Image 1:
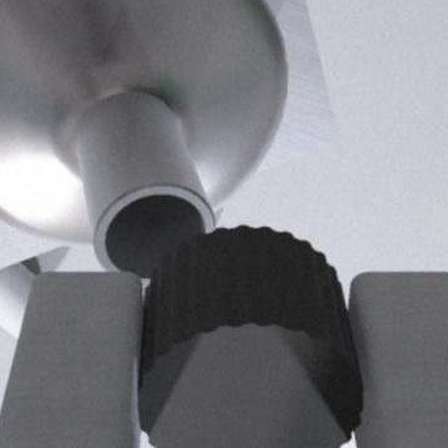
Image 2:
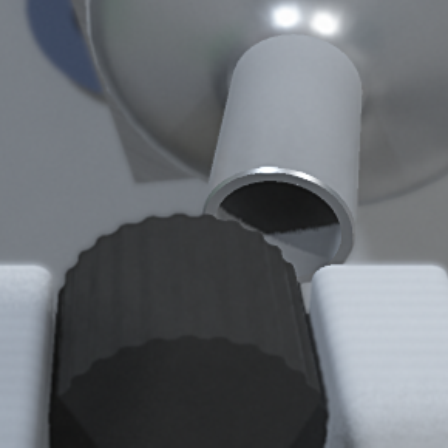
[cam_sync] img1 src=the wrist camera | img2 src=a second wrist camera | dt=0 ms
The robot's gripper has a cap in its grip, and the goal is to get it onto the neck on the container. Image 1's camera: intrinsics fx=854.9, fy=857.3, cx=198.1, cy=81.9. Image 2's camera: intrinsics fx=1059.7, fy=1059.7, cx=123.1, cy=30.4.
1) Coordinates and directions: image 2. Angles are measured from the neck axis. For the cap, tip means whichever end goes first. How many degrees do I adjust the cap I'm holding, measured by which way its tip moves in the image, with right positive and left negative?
11.8°
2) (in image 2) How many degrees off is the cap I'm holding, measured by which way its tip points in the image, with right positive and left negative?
-11.8°
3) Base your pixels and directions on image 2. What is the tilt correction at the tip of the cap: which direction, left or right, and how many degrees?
Right, 11.8°
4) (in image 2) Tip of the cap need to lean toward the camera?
Yes
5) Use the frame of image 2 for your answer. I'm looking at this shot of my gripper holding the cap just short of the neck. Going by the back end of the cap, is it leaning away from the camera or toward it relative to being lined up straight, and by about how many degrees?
Toward the camera, 3.9°
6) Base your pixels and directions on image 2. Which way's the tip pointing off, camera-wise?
Away from the camera.
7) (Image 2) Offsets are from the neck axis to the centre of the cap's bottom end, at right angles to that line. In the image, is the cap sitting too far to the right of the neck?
No
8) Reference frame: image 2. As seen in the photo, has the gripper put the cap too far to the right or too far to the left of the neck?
It has put it too far to the left.
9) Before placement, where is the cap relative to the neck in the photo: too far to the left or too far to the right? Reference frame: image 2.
It's too far to the left.
